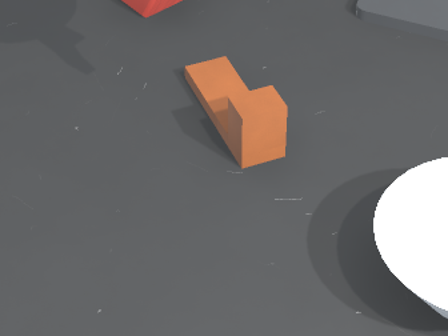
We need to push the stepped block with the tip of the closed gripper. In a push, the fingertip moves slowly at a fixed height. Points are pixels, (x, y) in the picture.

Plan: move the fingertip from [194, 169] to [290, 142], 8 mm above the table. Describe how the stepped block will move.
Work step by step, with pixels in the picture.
In the picture, it goes mostly right.
The center of mass is at [243, 114]. Projected to the push's height, it's at [243, 121].
The push's line passes below the center of mass.
Pushing right, below the center of mass, turns it counterclockwise.
Answer: It slides, and turns counterclockwise by about 40° (seen from above).
